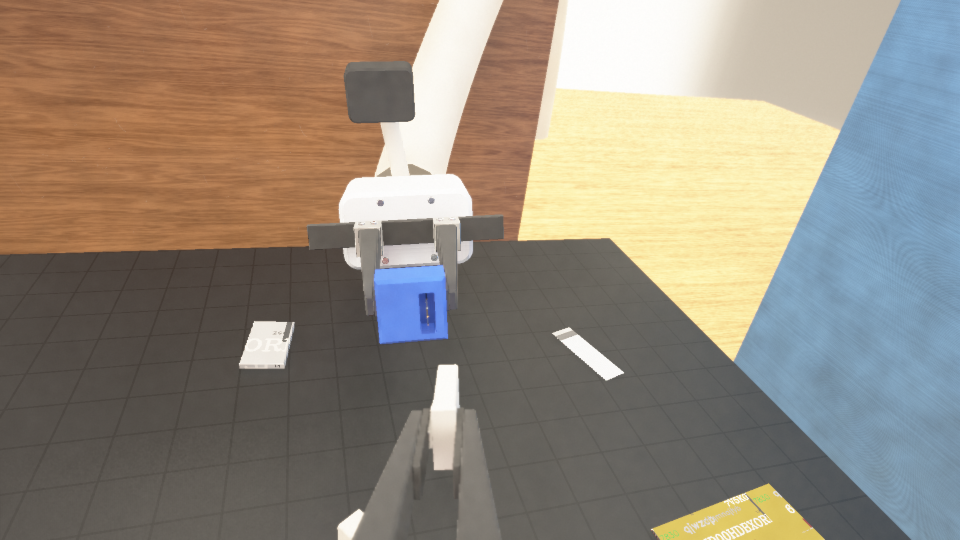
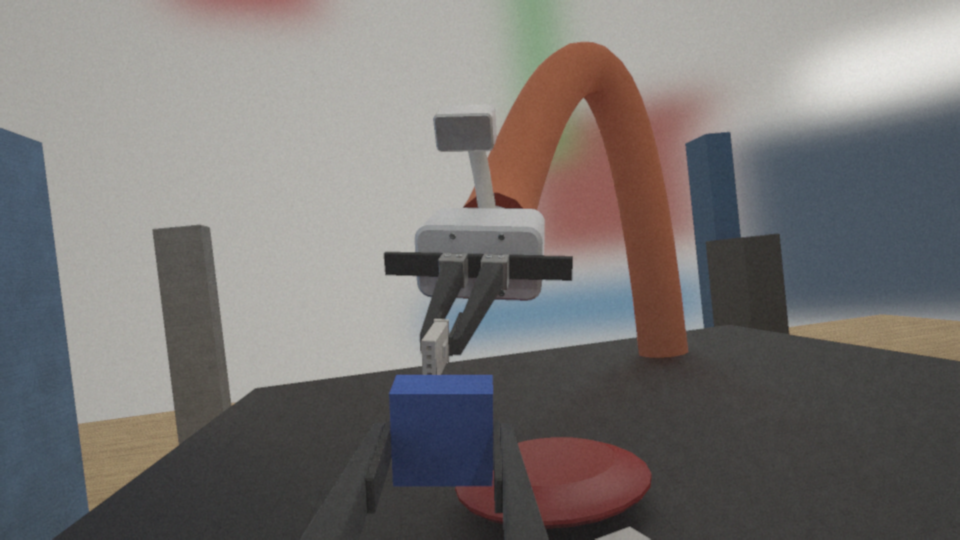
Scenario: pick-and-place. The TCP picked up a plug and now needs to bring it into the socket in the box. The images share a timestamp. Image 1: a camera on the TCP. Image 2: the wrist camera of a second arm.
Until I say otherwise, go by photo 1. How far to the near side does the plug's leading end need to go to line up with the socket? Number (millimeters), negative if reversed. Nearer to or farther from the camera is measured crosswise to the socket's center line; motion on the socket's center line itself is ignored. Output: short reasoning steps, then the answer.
Photo 1: leading end at [449, 389], socket at [427, 313]
Photo 2: leading end at [429, 361], socket at [425, 420]
Let g be the gap along the axis, d the offset away from photo 1's camera, and s the offset to the right in photo 1
s ≈ 4.4 mm
In photo 1 it looks 27.2 mm out along the axis: 0.41 g + 0.91 d - 0.02 s = 27.2
In photo 2 it looks 24.8 mm out along the axis: 0.47 g - 0.87 d - 0.13 s = 24.8
Solving: g = 59.7 mm, d = 3.1 mm
Answer: 3.1
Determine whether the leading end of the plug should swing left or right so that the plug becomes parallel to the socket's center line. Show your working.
Leading end at [449, 389]
20 mm back along its center line: [446, 423]
If it were straight, that would be at [454, 423]
The difference has a component of 8.3 px left
At about 3.19 px/mm, that's 8.3 / 3.19 = 2.6 mm
Its back end leans asin(2.6 / 20) = 7° that way, so its leading end points right
Answer: left
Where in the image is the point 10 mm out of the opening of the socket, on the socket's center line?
[428, 323]
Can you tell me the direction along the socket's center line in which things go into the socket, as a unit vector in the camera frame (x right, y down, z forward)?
[-0.14, -0.35, 0.93]
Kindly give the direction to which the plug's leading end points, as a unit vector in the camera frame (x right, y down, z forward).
[-0.01, -0.34, 0.94]
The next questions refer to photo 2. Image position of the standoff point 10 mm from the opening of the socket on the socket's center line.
[428, 406]
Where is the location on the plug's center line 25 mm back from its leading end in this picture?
[440, 342]
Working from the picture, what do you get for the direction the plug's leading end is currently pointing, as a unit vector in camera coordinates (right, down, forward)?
[-0.13, 0.23, -0.96]
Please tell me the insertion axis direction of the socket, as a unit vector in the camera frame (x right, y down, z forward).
[0.00, 0.22, -0.97]
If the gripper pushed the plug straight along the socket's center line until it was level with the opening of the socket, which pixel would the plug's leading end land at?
[411, 428]
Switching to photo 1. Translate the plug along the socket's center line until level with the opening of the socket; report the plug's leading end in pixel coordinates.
[438, 318]
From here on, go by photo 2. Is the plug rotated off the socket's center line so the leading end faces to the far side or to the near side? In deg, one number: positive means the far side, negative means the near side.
2
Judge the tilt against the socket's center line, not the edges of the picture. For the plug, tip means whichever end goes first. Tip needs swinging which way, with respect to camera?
Toward the camera.
